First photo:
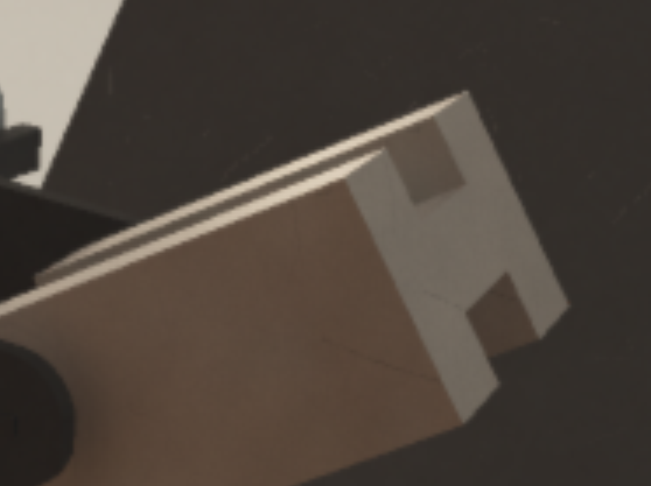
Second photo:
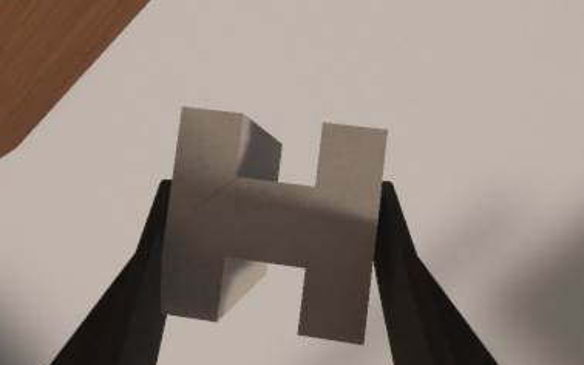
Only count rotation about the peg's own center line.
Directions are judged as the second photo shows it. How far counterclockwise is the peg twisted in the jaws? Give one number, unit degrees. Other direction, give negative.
-7
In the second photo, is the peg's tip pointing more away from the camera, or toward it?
away
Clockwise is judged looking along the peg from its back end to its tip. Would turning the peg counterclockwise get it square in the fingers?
yes
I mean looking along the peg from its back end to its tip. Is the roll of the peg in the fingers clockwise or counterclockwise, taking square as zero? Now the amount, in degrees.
clockwise, 7°
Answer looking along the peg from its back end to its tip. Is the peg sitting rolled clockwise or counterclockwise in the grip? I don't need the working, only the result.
clockwise
